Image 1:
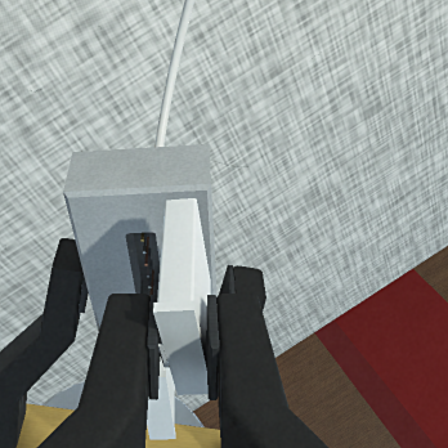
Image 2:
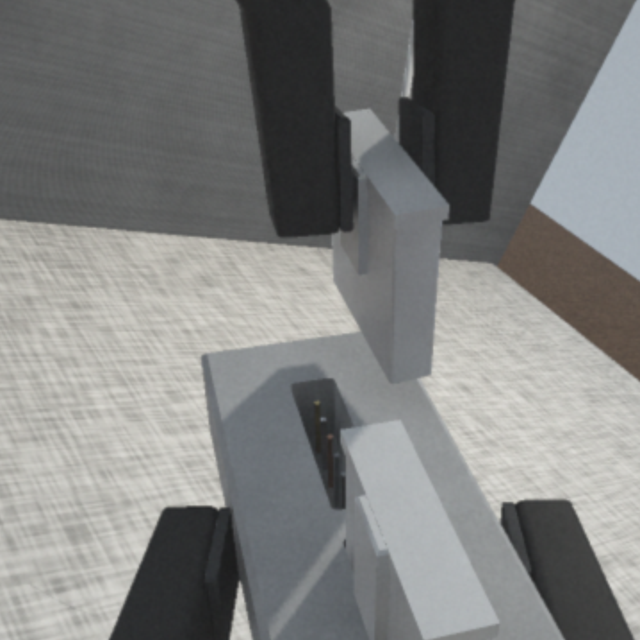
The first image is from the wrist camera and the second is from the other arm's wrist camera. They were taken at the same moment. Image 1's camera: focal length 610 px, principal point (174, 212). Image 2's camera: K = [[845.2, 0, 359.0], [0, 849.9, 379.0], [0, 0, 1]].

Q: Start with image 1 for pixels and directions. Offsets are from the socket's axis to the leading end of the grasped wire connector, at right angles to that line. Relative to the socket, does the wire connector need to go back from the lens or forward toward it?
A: Back from the lens, 18 mm.
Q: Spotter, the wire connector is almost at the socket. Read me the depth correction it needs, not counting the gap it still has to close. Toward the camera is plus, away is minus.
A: -18 mm
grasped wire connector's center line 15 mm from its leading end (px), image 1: (187, 297)
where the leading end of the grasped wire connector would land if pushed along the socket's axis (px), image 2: (378, 361)
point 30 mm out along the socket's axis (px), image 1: (140, 376)
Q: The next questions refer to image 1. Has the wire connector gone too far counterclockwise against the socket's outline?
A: Yes
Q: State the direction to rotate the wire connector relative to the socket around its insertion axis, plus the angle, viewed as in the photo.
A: clockwise, 4°
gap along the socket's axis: 7 mm
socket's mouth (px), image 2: (333, 437)
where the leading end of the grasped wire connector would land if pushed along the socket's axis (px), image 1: (189, 222)
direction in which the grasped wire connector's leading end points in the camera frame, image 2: [0.01, 0.75, 0.67]
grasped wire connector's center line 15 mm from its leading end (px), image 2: (380, 244)
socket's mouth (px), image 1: (146, 274)
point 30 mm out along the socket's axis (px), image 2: (331, 252)
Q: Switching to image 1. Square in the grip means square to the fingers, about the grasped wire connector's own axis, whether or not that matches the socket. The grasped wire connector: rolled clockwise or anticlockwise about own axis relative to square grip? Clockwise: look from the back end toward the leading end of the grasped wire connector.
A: anticlockwise
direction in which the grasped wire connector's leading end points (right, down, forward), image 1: [0.04, -0.71, 0.70]
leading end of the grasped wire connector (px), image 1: (189, 243)
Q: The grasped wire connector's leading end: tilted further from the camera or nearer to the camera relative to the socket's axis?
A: nearer
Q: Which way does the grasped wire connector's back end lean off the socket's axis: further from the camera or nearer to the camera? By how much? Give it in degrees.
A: 5° further
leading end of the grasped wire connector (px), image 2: (379, 325)
